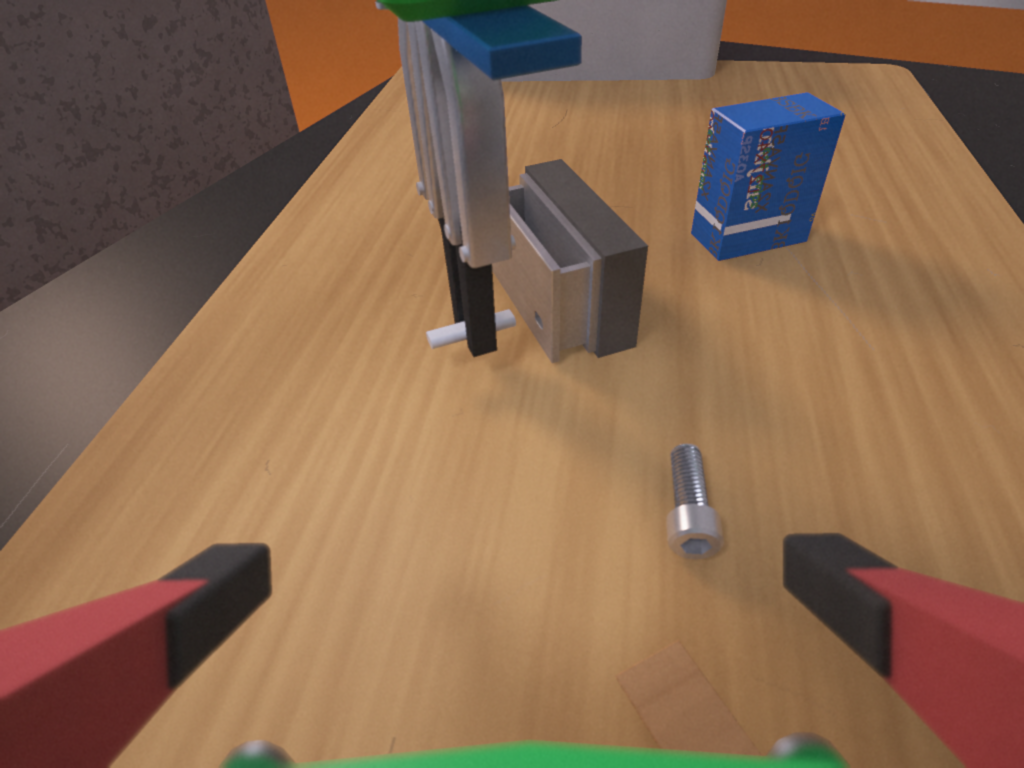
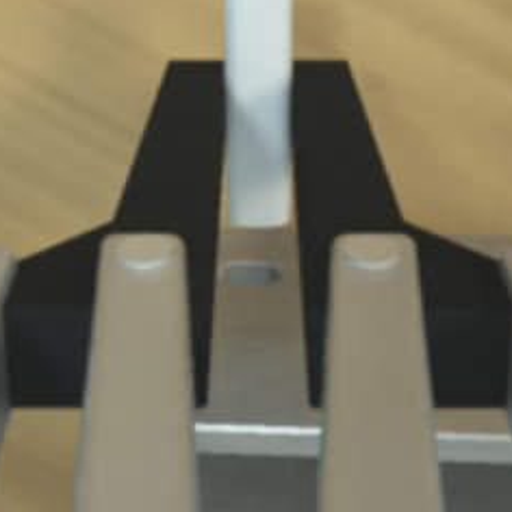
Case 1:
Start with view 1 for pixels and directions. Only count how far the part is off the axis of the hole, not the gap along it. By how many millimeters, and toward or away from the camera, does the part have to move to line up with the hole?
1.7 mm away from the camera.

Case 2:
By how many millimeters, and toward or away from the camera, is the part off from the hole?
1.7 mm toward the camera.

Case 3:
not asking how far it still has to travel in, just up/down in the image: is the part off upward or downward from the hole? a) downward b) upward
b

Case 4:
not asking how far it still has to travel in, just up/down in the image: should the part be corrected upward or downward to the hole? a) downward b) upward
a
